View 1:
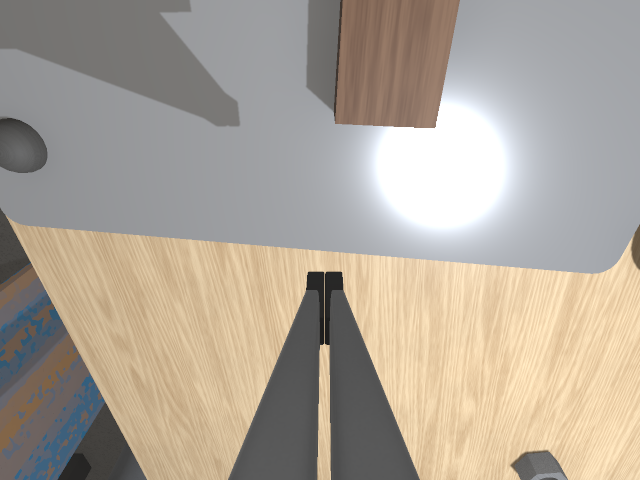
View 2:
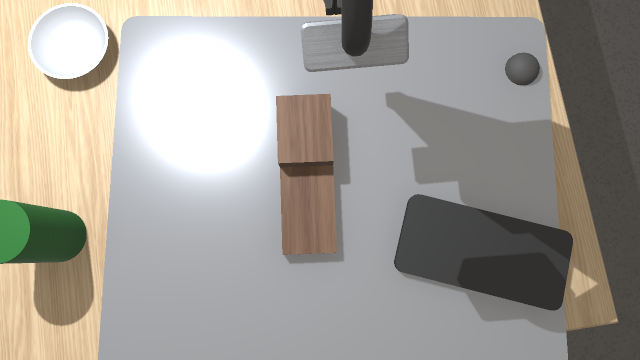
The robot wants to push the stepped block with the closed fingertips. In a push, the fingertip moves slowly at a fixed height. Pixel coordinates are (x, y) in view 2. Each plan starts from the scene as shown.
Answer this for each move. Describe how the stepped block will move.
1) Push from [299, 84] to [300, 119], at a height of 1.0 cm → It slides along with almost no turn.
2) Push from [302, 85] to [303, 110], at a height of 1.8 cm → It slides along with almost no turn.
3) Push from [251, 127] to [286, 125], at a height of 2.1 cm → It slides, and turns clockwise by about 10° (seen from above).
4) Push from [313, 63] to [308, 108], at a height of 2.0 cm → It slides along with almost no turn.
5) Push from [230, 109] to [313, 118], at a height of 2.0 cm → It slides, and turns clockwise by about 25° (seen from above).
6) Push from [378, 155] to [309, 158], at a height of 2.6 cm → It slides along with almost no turn.
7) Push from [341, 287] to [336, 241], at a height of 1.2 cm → It slides along with almost no turn.
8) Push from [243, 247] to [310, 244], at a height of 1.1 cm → It slides, and turns counterclockwise by about 15° (seen from above).
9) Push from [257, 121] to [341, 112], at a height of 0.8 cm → It slides, and turns clockwise by about 45° (seen from above).
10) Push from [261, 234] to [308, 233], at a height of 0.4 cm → It slides, and turns counterclockwise by about 20° (seen from above).
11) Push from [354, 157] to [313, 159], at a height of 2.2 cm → It slides along with almost no turn.
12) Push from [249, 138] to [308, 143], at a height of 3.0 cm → It slides, and turns clockwise by about 20° (seen from above).
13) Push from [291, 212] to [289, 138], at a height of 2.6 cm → It slides, and turns clockwise by about 10° (seen from above).
